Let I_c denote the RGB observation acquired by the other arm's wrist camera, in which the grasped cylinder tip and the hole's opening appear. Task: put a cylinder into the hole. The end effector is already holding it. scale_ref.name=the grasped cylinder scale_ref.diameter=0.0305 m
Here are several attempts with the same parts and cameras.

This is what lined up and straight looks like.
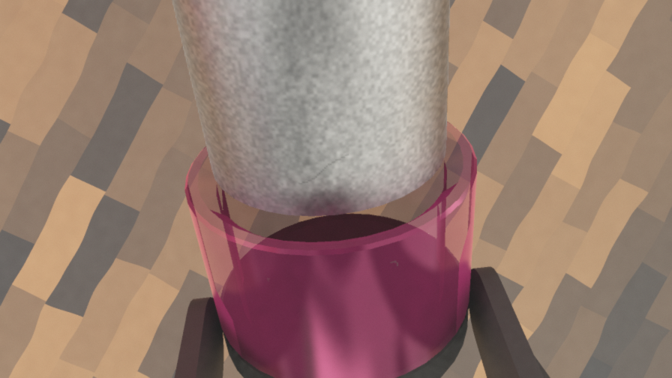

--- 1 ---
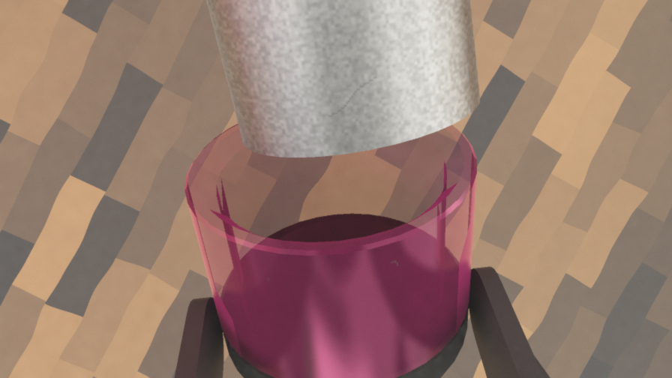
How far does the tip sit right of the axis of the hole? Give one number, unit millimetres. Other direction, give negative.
+4.4
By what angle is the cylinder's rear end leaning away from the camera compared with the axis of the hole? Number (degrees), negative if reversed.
+12
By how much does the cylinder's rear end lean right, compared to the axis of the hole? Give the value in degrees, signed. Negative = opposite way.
-6
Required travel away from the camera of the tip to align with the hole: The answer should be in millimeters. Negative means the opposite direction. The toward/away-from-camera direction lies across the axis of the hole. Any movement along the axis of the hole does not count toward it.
-1.0

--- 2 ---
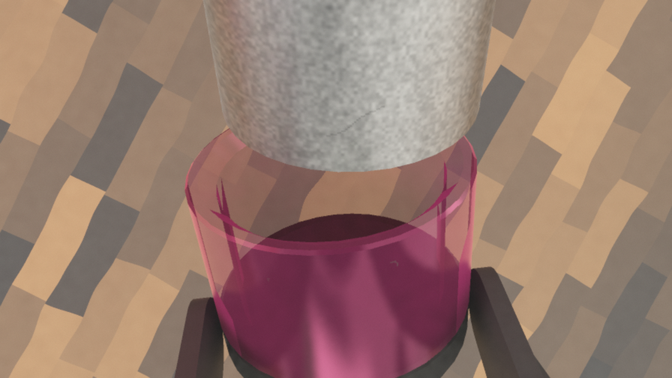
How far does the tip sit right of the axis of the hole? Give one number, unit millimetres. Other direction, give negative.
+3.3
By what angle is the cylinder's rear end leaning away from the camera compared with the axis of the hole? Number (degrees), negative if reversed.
-6
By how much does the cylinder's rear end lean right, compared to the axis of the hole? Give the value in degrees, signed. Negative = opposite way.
+3
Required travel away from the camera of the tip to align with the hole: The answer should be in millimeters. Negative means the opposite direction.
+2.2

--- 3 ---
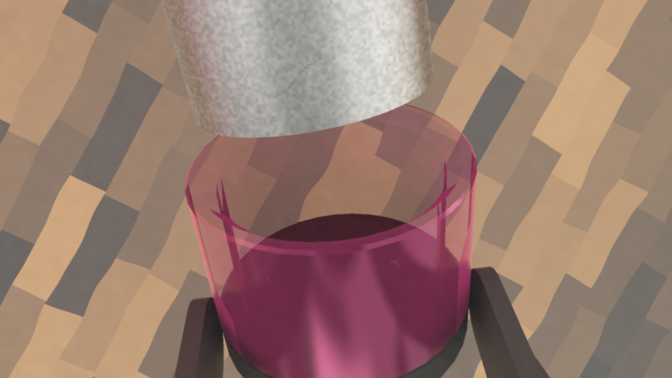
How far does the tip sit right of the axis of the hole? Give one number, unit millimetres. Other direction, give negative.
-1.1
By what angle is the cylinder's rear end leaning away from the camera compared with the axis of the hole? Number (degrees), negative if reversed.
+9
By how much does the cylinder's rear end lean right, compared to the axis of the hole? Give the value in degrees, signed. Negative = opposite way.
-5
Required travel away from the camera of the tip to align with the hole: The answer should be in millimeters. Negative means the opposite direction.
-2.2

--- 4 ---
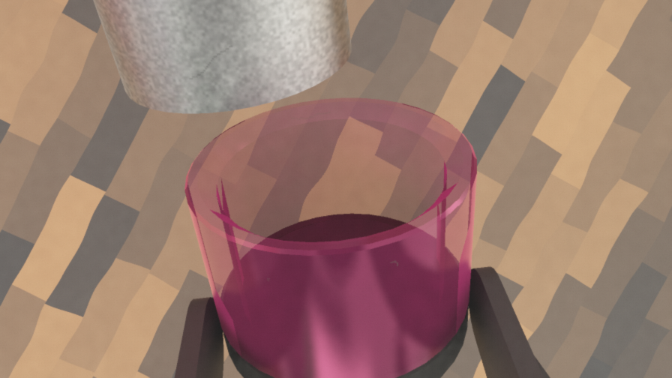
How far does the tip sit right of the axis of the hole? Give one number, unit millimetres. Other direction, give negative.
-10.0
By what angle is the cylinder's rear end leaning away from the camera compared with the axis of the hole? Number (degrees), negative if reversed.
0
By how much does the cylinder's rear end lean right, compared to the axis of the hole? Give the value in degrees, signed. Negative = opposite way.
-2
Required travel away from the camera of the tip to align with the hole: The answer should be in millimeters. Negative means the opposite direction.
-9.8

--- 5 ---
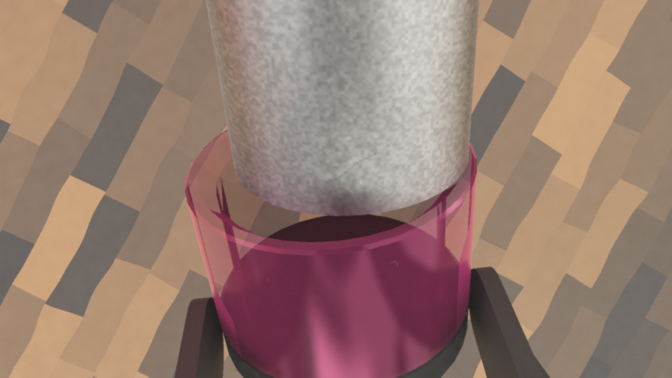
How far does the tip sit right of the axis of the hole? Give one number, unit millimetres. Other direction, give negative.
+2.9
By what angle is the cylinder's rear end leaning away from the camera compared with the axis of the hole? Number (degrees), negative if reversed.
+3
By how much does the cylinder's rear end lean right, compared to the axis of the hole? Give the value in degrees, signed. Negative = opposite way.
+1
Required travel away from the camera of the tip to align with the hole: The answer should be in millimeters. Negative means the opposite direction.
+0.1

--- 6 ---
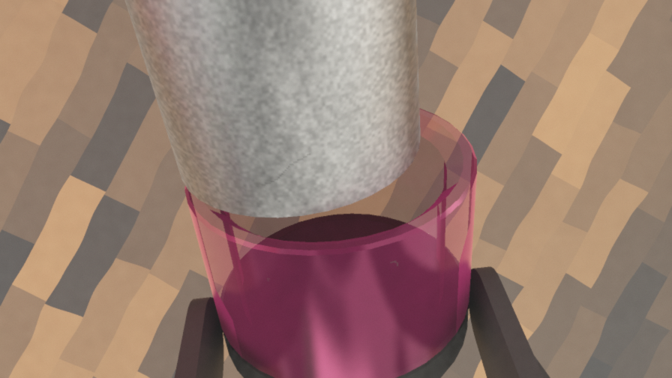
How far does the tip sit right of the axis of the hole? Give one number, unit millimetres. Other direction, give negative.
-3.6
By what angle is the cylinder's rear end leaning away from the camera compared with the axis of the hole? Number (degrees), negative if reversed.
-1
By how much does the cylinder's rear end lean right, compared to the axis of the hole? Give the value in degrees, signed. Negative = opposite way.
-2
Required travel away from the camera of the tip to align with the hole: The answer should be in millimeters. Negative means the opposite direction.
+1.3
